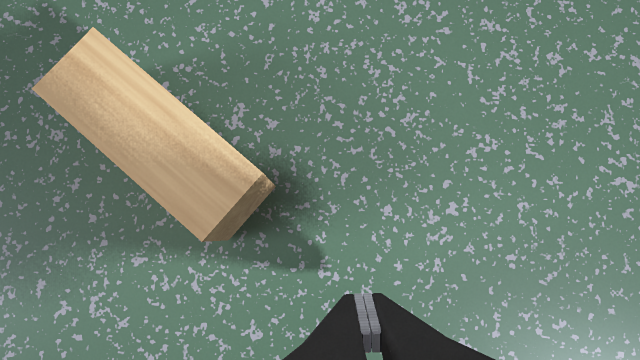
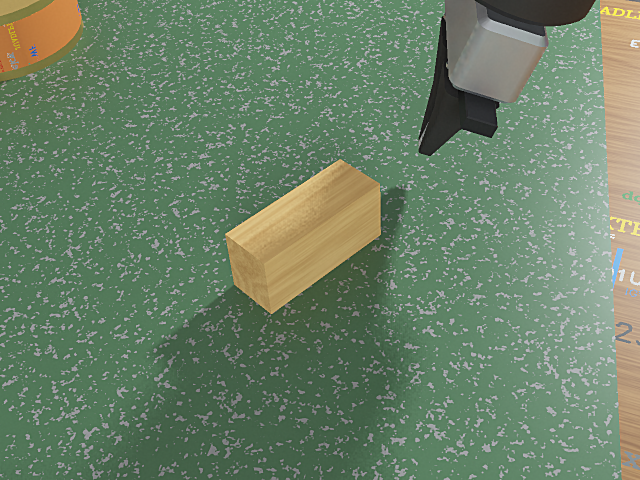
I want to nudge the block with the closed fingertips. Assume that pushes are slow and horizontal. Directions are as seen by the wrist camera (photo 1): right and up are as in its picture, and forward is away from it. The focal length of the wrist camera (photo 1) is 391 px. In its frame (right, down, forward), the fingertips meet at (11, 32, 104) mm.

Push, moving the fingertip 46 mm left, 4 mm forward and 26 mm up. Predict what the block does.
It slides, and turns clockwise by about 15° (seen from above).

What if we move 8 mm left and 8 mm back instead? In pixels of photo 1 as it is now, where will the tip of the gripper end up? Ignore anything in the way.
(335, 311)

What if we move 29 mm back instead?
(378, 347)
